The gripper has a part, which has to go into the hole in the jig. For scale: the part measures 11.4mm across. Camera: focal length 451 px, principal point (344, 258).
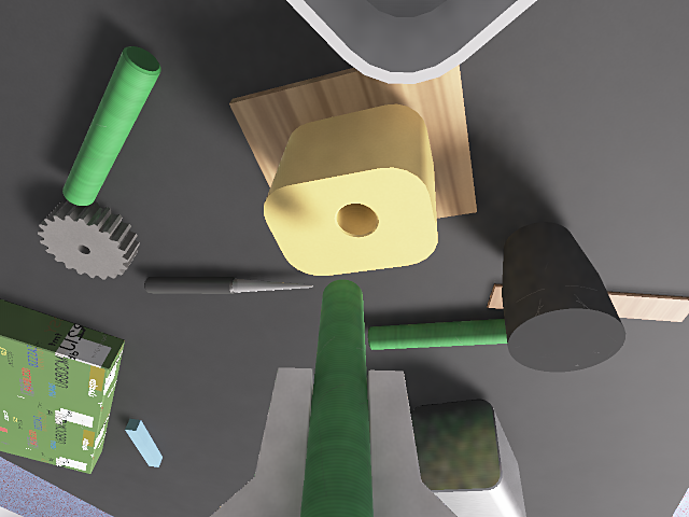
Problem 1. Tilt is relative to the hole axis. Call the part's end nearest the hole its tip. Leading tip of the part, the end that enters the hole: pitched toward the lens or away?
Away

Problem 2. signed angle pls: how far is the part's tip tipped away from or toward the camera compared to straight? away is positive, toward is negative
+18°

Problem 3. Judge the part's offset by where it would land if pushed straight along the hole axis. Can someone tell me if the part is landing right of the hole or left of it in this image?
It's landing left of it.

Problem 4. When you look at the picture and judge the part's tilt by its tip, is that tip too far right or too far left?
The tip is too far left.

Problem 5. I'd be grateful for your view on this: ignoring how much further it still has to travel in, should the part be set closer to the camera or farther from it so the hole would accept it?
closer
